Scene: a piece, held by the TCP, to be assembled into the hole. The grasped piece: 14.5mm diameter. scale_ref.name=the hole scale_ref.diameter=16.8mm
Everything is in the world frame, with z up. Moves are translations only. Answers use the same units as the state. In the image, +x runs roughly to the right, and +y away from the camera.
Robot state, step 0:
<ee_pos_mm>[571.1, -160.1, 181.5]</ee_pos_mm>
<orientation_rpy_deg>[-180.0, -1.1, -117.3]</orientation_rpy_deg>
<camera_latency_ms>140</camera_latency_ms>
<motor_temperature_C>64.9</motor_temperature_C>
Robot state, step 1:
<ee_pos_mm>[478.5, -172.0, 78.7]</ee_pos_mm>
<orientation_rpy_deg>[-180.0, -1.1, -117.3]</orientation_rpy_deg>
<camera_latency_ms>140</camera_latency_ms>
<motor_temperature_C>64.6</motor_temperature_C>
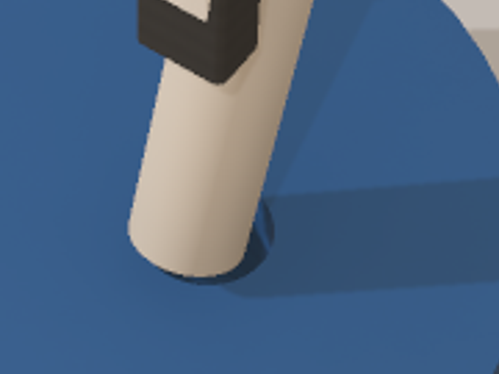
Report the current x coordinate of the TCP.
478.5 mm

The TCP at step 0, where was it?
[571.1, -160.1, 181.5]
